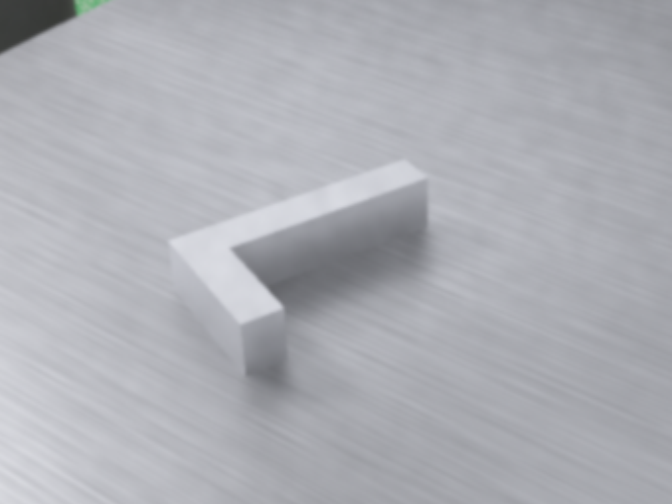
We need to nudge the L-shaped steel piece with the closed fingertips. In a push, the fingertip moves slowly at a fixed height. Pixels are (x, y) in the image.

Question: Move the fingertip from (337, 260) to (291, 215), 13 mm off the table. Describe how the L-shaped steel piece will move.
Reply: It slides, and turns counterclockwise by about 25° (seen from above).
